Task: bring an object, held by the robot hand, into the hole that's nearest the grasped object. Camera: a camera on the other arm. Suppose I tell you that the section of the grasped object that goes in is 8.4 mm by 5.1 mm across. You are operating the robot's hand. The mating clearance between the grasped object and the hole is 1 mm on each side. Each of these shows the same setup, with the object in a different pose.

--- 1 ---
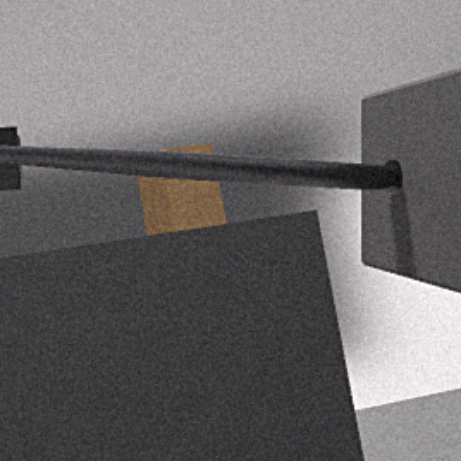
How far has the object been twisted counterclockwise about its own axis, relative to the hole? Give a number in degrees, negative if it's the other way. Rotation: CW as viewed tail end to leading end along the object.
2

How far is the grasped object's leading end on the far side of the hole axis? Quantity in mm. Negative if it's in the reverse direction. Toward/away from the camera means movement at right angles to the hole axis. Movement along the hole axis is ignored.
-1.4

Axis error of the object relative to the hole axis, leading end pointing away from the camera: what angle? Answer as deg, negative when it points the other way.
11
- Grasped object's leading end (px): (391, 178)
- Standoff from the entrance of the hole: 0.7 mm

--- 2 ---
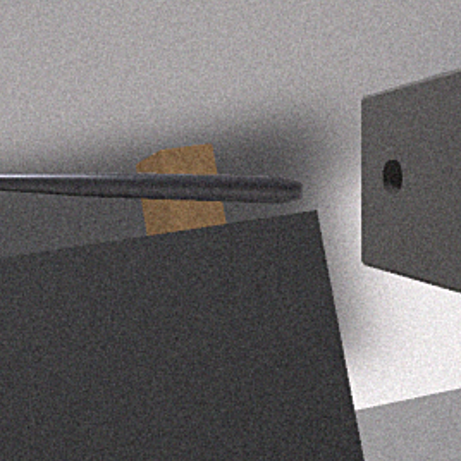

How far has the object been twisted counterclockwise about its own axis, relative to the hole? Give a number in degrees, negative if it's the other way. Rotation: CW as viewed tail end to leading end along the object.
10

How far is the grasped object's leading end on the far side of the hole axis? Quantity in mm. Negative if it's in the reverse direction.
-3.1

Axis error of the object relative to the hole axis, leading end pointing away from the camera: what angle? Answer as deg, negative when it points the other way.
-22
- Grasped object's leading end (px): (301, 190)
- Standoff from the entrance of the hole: 19.5 mm

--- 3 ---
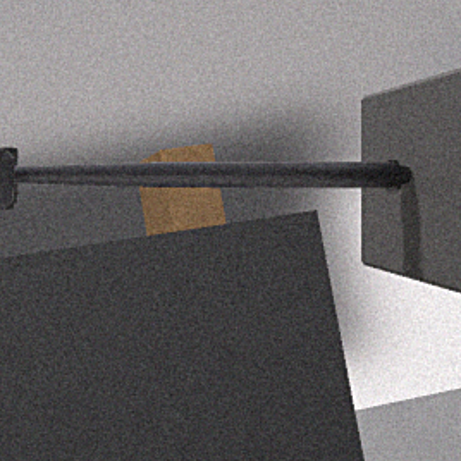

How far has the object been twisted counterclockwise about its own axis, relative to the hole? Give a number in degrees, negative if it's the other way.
-2

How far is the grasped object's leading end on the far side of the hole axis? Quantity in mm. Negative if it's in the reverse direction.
-8.0

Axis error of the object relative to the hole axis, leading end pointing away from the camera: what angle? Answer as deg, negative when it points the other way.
-3
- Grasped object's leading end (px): (406, 174)
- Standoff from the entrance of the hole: 0.3 mm

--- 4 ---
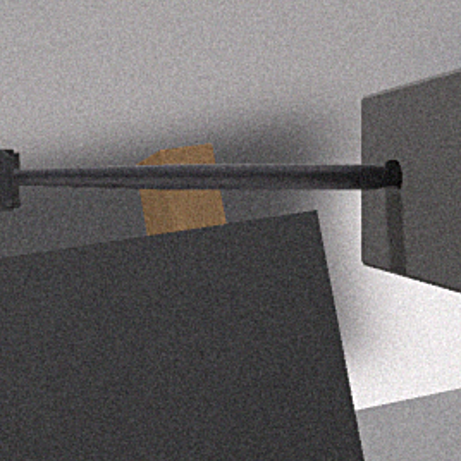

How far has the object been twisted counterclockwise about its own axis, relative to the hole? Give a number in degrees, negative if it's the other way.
0

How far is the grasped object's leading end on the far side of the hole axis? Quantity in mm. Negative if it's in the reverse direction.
0.0

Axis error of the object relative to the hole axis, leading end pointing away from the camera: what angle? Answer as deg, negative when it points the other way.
0
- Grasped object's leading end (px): (391, 177)
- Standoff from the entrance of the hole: 0.1 mm

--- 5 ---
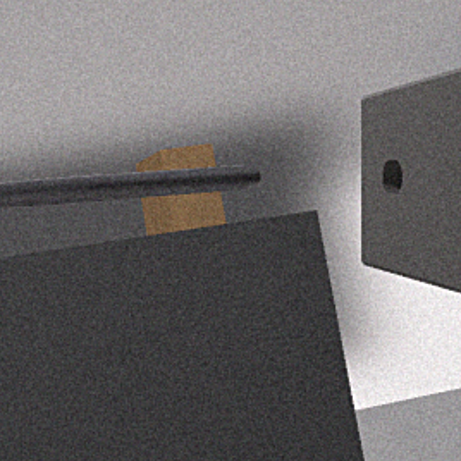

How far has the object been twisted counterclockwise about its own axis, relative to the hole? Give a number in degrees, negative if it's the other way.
0

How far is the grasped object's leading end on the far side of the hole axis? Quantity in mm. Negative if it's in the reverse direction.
3.6

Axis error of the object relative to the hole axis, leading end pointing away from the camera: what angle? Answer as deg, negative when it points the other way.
16
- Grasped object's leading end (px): (254, 176)
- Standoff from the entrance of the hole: 27.4 mm

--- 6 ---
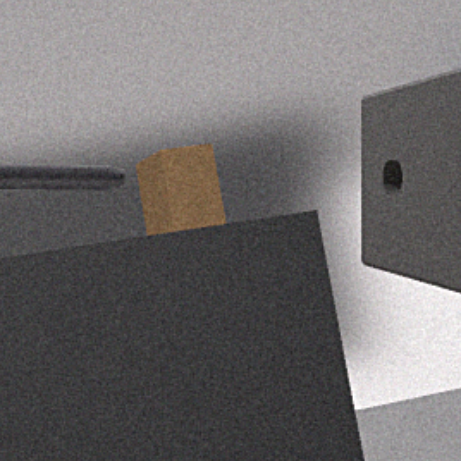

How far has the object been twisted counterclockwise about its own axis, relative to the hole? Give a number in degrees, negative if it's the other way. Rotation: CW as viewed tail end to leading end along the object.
-8

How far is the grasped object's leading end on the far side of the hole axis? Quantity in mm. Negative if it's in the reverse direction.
10.7

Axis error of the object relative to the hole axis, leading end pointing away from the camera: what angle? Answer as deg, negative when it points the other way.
-4
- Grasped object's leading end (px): (124, 177)
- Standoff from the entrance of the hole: 54.2 mm

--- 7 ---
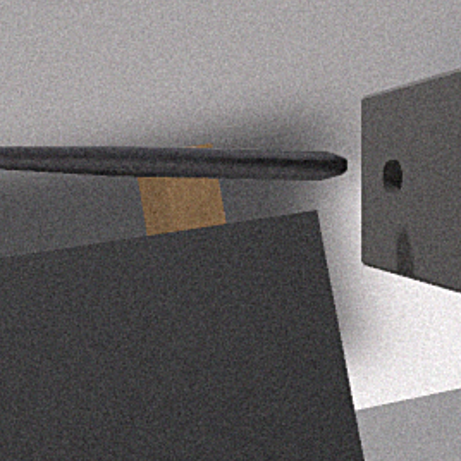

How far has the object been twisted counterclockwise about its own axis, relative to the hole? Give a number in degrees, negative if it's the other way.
15

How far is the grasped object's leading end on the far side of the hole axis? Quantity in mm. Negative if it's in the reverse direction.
-2.6

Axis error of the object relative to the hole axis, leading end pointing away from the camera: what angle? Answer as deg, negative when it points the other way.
7
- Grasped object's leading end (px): (342, 166)
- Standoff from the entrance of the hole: 11.1 mm

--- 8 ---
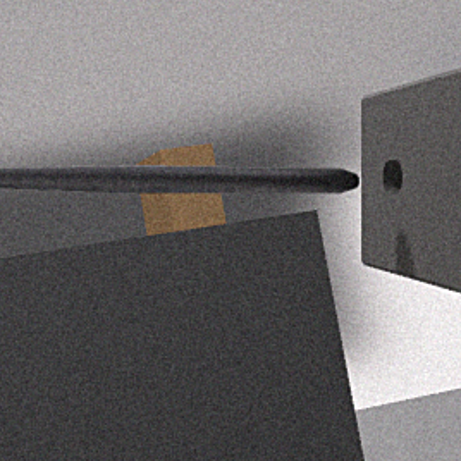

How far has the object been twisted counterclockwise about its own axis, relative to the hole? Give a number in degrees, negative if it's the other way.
2

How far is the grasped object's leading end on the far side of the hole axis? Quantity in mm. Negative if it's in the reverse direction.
-2.2

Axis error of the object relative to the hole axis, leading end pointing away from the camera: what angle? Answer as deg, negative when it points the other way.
16
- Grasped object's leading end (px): (352, 181)
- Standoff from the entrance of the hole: 8.9 mm
